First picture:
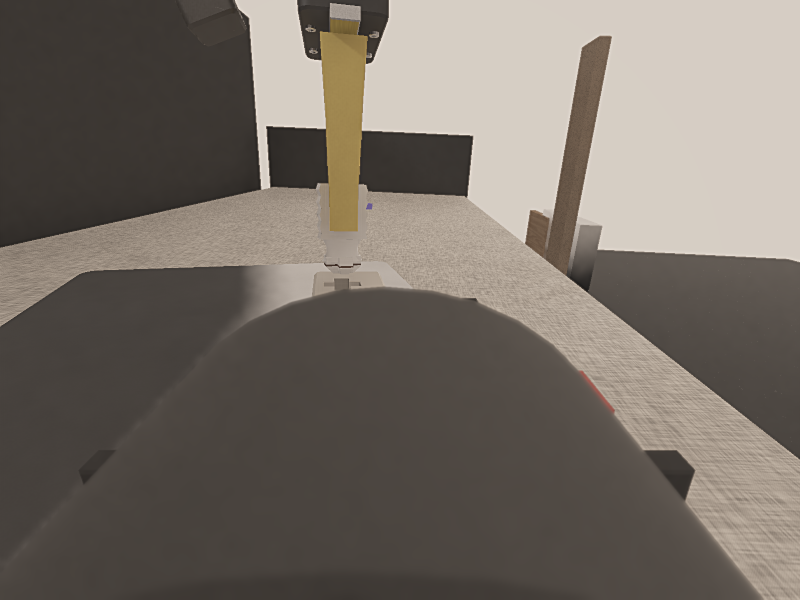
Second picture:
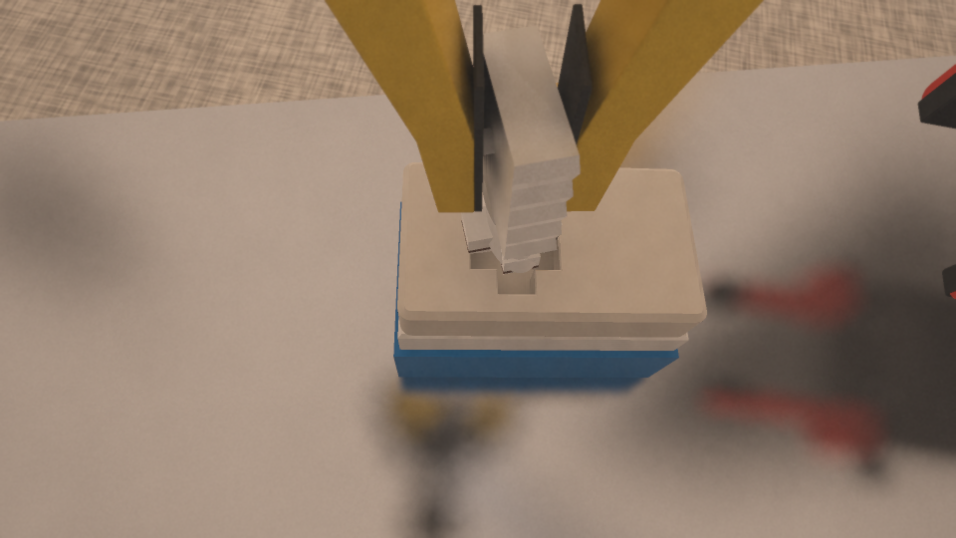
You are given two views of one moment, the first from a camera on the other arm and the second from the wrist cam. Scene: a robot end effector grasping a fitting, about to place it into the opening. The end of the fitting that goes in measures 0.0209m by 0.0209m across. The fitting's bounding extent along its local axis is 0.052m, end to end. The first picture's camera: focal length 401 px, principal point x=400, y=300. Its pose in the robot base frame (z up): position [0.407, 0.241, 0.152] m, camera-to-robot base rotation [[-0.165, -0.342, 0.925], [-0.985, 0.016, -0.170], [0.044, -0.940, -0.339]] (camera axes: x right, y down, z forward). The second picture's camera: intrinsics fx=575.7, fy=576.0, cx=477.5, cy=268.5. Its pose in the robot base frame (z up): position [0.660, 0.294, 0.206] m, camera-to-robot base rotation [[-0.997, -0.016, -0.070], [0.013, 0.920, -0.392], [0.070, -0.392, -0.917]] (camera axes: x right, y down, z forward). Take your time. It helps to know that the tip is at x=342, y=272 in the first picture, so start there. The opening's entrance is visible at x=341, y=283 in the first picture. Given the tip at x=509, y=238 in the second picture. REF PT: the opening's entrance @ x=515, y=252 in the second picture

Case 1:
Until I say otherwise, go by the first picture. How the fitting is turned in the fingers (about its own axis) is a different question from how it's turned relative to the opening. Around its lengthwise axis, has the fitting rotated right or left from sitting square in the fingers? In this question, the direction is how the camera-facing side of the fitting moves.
right

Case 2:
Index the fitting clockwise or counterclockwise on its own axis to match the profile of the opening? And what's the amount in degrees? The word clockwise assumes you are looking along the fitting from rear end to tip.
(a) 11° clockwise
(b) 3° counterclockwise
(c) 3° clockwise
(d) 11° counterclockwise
a

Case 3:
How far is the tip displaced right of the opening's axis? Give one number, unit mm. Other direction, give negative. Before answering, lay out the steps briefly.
Tip at x=342, y=272, opening at x=341, y=283
Gap along the axis ≈ 6.5 mm
Pushed straight in, it lands at x=342, y=282
Its miss has a component of 0.6 px right
Scale that way ≈ 1.66 px/mm
Offset = 0.6 / 1.66 = 0.4 mm
Answer: 0.4

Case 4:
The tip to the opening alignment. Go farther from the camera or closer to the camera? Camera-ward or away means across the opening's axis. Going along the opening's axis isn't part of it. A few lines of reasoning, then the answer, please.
The first picture: tip at x=342, y=272, opening at x=341, y=283
The second picture: tip at x=509, y=238, opening at x=515, y=252
Let g be the gap along the axis, d the offset away from the first picture's camera, and s the offset to the right in the first picture
s ≈ 0.4 mm
In the first picture it looks 6.9 mm out along the axis: 0.95 g + 0.3 d = 6.9
In the second picture it looks -2.3 mm across the axis (right is positive): -0.96 d - 0.28 s = -2.3
Solving: g = 6.5 mm, d = 2.3 mm
Answer: closer

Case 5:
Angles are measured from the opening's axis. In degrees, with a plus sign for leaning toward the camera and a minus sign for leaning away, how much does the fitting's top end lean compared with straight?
-4°

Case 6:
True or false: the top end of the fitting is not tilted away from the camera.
False

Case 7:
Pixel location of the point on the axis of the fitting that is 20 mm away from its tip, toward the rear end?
x=342, y=239

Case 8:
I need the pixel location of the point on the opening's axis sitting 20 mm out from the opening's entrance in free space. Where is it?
x=341, y=251

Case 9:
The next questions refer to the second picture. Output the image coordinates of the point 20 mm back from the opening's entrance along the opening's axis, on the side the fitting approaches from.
x=527, y=213

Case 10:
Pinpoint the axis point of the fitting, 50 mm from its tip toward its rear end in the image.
x=525, y=98

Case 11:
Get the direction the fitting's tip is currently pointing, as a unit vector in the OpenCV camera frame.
[0.00, 0.39, 0.92]

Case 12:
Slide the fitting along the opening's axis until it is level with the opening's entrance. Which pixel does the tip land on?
x=505, y=250

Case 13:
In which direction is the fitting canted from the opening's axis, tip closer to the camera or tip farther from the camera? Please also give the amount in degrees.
farther, 1°

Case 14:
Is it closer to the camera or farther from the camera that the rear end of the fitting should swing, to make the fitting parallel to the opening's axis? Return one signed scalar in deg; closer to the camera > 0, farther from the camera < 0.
-1

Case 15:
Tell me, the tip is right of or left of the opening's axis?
left

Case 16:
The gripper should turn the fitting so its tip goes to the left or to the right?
So the tip goes to the left.

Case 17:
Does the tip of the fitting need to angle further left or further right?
Further left
